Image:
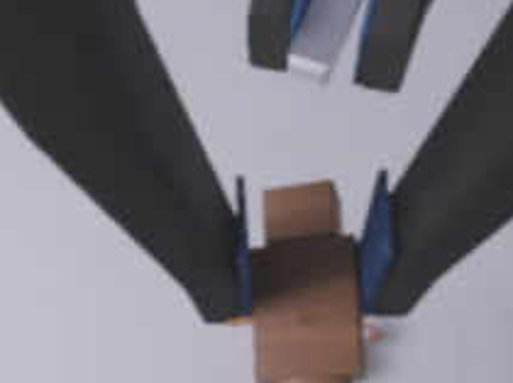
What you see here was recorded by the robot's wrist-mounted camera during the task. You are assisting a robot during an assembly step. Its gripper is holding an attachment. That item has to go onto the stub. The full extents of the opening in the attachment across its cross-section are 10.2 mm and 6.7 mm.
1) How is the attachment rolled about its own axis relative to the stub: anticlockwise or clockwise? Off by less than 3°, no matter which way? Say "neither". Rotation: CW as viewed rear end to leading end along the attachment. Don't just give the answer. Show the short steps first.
Across its leading end, its midline runs from (267, 201) to (337, 190)
Matched to the stub, that would run from (266, 197) to (338, 193)
So it's rolled about 14° anticlockwise
Final answer: anticlockwise
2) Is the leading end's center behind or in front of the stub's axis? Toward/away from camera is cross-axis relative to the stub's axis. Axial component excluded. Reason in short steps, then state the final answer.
Leading end at (302, 195), stub at (306, 74)
Gap along the axis ≈ 26.9 mm
Pushed straight on, it lands at (340, 101)
Its miss has a component of 9.4 px away from the viewer
Scale that way ≈ 2.94 px/mm
Offset = 9.4 / 2.94 = 3.2 mm
Final answer: behind
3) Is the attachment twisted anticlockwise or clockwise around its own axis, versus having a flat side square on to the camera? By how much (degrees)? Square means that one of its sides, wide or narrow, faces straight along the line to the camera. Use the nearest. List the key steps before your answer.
Across its leading end, its midline runs from (267, 201) to (337, 190)
Square to the camera, that would run from (266, 198) to (338, 193)
So it's rolled about 11° anticlockwise
Final answer: 11° anticlockwise
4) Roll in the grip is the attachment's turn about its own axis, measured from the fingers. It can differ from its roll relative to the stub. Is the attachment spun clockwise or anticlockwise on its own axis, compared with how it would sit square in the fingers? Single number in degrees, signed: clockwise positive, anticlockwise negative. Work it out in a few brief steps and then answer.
Across its leading end, its midline runs from (267, 201) to (337, 190)
Square in the fingers, that would run from (266, 197) to (338, 194)
So it's rolled about 14° anticlockwise
Final answer: -14
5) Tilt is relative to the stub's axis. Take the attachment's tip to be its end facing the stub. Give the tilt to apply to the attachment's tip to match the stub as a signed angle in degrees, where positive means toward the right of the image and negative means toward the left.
+24°
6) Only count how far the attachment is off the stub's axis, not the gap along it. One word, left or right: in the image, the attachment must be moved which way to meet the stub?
left
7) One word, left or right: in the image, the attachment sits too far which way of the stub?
right
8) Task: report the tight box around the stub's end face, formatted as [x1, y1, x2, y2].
[291, 64, 322, 85]
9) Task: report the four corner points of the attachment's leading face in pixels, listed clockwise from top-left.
(260, 189), (332, 177), (342, 201), (274, 212)
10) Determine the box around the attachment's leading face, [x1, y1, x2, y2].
[260, 177, 342, 212]
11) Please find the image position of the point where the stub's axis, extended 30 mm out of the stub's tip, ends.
(260, 181)
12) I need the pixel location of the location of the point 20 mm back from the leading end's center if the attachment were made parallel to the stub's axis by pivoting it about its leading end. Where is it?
(271, 270)
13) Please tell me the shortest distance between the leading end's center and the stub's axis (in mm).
10.2
